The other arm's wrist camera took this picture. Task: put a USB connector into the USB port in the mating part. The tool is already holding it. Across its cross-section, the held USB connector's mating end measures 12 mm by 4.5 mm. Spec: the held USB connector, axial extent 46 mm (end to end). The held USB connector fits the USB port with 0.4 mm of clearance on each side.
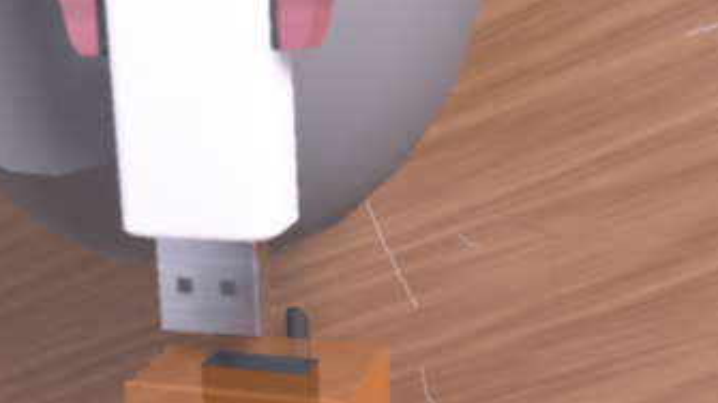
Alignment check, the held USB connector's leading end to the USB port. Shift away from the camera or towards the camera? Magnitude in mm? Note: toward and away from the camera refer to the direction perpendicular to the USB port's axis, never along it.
2.0 mm towards
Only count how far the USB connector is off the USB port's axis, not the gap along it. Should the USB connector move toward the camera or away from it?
toward
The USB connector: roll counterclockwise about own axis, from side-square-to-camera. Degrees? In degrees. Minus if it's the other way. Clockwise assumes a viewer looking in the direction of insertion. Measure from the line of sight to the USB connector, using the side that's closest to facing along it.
-22.8
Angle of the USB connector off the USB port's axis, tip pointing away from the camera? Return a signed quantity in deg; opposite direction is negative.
0.0
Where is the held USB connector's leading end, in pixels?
(216, 328)
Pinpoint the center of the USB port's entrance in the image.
(259, 362)
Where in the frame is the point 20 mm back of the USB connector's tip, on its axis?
(206, 157)
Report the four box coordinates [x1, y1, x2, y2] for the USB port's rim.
[198, 350, 319, 375]
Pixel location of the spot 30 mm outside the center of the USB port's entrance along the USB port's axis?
(245, 99)
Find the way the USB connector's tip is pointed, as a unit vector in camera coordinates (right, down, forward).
[0.06, 0.97, 0.24]
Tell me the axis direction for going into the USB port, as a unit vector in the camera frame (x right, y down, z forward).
[0.06, 0.97, 0.24]
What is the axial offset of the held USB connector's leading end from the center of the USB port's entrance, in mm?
3.6
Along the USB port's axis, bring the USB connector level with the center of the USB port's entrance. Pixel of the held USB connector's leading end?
(218, 358)
